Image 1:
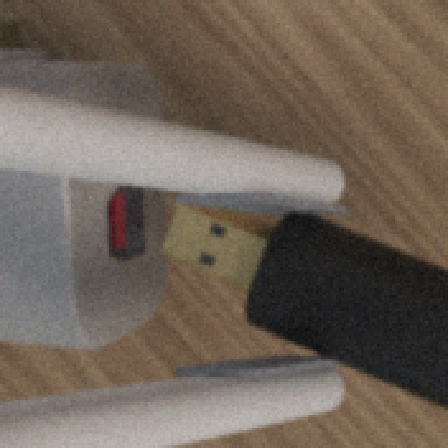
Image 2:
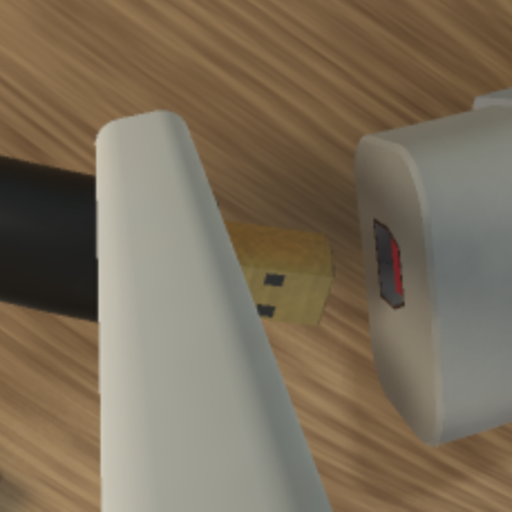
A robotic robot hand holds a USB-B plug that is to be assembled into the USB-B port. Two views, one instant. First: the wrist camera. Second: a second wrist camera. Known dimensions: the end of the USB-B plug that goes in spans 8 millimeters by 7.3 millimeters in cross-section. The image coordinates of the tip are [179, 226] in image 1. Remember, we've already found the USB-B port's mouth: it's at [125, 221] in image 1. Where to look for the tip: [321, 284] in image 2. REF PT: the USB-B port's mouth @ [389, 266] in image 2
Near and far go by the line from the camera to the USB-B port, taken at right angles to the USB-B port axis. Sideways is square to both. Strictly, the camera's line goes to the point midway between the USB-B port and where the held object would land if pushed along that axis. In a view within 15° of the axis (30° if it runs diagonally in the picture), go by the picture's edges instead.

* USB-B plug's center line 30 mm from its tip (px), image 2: [22, 233]
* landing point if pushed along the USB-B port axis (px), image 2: [391, 268]
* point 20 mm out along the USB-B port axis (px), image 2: [193, 304]
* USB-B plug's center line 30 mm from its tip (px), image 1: [416, 326]
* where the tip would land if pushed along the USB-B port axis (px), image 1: [123, 222]
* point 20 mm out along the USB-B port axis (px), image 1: [284, 232]
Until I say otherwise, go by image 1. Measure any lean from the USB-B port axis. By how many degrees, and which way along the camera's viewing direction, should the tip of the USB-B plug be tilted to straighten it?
5° away from the camera
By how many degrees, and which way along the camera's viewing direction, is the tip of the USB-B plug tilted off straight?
5° toward the camera
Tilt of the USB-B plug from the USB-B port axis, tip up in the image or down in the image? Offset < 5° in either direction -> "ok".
up
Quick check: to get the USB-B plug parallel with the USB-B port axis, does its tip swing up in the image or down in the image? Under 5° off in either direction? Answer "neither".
down
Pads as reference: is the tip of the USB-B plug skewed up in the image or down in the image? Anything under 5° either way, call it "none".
up
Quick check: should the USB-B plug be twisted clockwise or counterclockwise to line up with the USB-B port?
counterclockwise
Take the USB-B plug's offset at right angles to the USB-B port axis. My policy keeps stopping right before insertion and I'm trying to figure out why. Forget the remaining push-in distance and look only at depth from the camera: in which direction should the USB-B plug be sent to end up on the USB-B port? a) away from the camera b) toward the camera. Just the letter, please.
a
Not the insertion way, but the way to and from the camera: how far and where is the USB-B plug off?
1 mm too close to the camera
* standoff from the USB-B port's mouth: 7 mm
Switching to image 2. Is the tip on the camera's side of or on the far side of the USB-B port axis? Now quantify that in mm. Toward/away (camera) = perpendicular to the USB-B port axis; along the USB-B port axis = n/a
camera's side, 1 mm
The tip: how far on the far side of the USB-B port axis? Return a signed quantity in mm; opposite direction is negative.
-1
